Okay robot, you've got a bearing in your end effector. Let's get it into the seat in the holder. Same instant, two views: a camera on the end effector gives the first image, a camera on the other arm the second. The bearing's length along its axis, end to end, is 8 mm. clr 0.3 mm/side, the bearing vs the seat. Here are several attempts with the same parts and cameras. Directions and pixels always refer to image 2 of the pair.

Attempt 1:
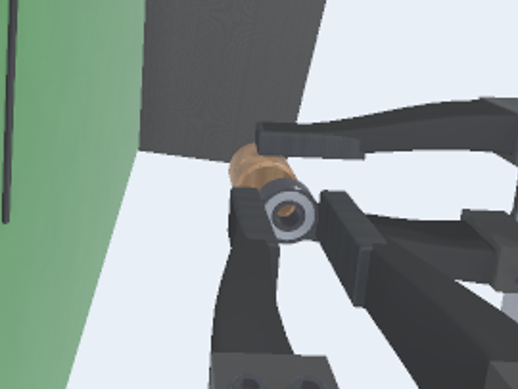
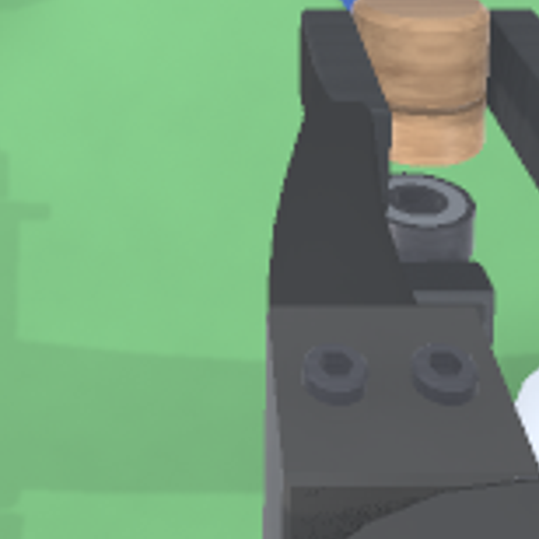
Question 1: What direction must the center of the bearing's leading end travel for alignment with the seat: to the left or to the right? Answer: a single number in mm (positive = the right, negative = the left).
-0.7
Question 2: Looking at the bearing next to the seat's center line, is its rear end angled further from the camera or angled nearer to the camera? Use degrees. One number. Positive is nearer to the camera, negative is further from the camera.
0
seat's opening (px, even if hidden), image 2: (415, 136)

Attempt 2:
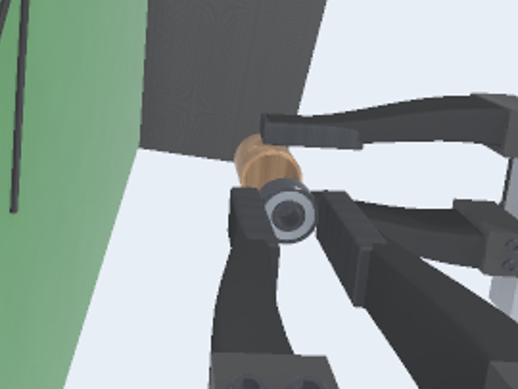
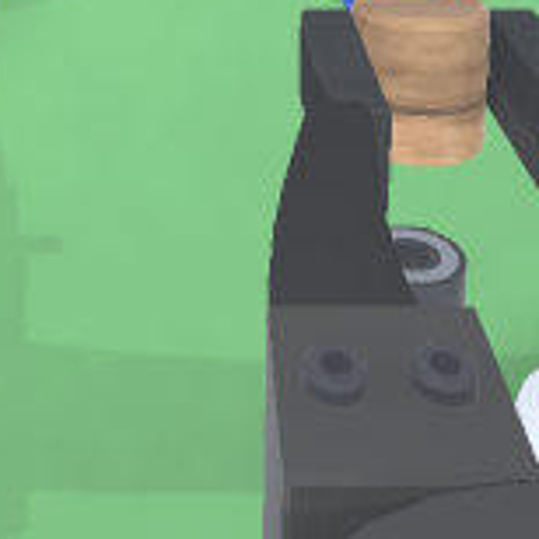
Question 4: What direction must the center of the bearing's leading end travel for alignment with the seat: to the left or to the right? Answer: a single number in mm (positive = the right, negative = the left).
0.0
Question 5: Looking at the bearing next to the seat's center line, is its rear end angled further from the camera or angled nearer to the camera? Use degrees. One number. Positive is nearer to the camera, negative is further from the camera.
0
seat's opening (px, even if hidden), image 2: (415, 136)

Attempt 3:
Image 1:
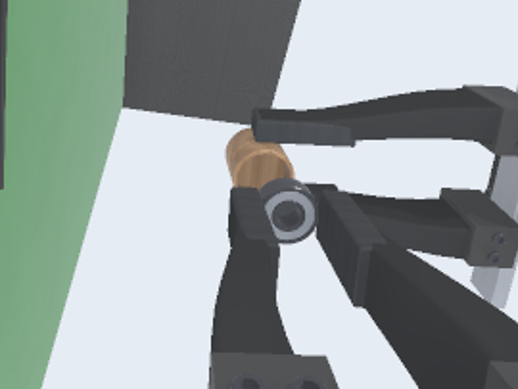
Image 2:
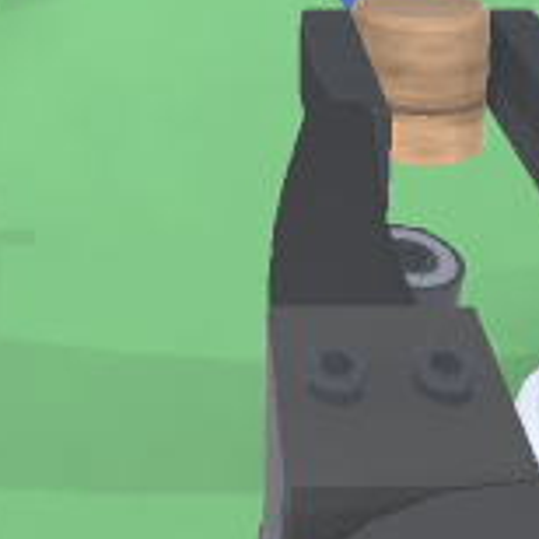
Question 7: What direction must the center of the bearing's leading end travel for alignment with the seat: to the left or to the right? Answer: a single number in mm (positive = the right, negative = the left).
0.3
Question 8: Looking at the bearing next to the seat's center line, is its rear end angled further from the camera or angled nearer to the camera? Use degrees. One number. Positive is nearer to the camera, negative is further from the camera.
-1
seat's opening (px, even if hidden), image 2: (415, 136)

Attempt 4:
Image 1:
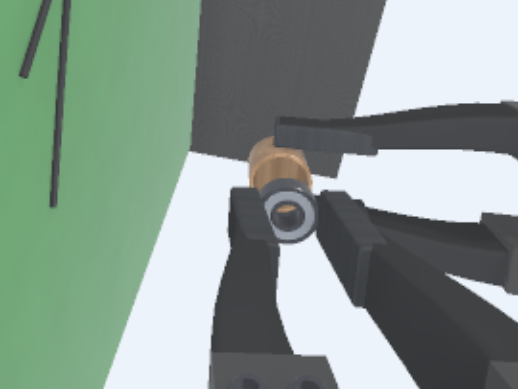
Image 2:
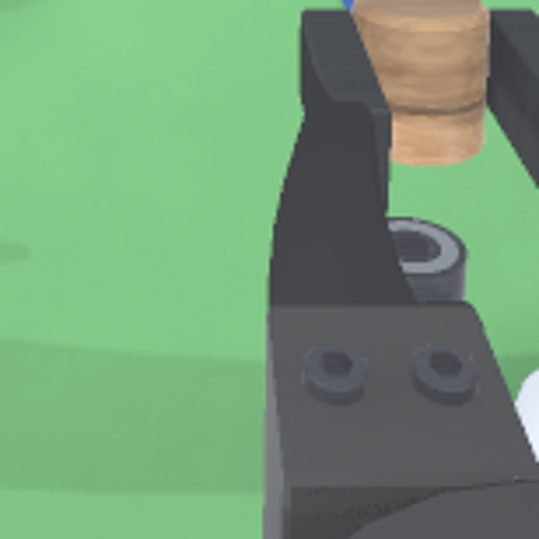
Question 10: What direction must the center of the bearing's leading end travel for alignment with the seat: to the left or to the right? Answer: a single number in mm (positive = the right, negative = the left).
0.1
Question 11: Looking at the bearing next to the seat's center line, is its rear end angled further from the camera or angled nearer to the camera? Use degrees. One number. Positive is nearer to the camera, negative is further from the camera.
0
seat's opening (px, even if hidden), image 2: (415, 136)
